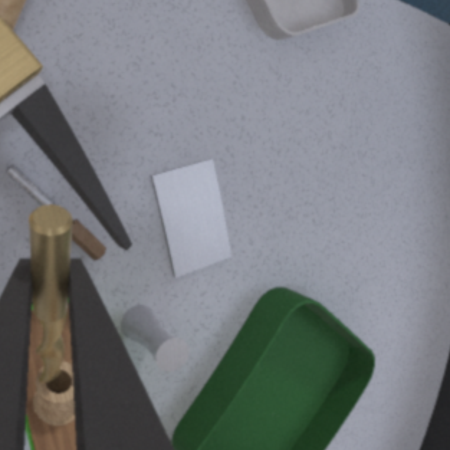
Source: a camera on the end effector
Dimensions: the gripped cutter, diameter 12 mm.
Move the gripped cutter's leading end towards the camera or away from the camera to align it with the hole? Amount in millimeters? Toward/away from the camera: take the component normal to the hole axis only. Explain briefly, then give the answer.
Leading end at (49, 375), hole at (58, 381)
Gap along the axis ≈ 1.9 mm
Pushed straight in, it lands at (49, 376)
Its miss has a component of 4.3 px away from the camera
Scale that way ≈ 1.94 px/mm
Offset = 4.3 / 1.94 = 2.2 mm
So: 2.2 mm towards
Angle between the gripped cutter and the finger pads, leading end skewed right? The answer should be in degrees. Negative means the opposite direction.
0
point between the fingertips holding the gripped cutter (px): (50, 275)
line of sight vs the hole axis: 24°
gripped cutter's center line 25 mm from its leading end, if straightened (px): (49, 350)
